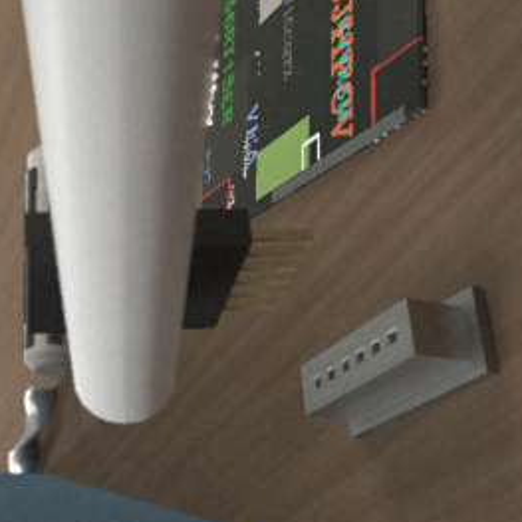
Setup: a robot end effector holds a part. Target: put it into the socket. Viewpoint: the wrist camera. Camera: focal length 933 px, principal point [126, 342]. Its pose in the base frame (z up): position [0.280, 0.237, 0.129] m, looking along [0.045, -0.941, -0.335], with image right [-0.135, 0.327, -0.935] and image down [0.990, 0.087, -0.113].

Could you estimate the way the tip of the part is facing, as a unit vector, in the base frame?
[-0.16, 0.21, -0.96]
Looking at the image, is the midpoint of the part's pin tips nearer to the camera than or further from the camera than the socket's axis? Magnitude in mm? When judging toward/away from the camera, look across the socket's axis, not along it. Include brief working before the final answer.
Tip at [292, 271], socket at [352, 361]
Gap along the axis ≈ 14.0 mm
Pushed straight in, it lands at [390, 287]
Its miss has a component of 26.2 px nearer to the camera
Scale that way ≈ 4.47 px/mm
Offset = 26.2 / 4.47 = 5.9 mm
So: Nearer, 5.9 mm
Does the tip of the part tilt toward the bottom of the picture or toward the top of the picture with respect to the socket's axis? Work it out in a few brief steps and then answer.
Tip at [292, 271]
30 mm back along its center line: [43, 277]
If it were straight, that would be at [53, 234]
The difference has a component of 43.3 px toward the bottom of the picture
At about 8.84 px/mm, that's 43.3 / 8.84 = 4.9 mm
Its back end leans asin(4.9 / 30) = 9° that way, so its tip points toward the top of the picture
So: Up
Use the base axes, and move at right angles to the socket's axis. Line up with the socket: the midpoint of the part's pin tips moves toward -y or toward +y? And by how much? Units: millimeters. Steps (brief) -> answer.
Move toward the bottom of the picture ≈ 10.1 mm, along [1.00, -0.01, 0.00]
Move further from the camera ≈ 5.9 mm, along [-0.01, -1.00, 0.00]
y: 10.1 × -0.01 + 5.9 × -1.0 = -6.0 mm
So: -y, 6.0 mm
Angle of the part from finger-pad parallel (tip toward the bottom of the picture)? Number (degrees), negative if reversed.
-5
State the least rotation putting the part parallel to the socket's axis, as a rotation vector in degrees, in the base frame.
[-12, -9, 0]
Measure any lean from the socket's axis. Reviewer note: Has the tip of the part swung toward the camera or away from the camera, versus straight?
The tip has swung 12° toward the camera.
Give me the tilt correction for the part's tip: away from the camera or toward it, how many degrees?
Away from the camera, 12°
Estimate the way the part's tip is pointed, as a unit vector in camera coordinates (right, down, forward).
[0.99, -0.03, 0.12]
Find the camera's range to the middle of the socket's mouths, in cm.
12.7 cm
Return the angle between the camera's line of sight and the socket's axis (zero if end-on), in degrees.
57 degrees
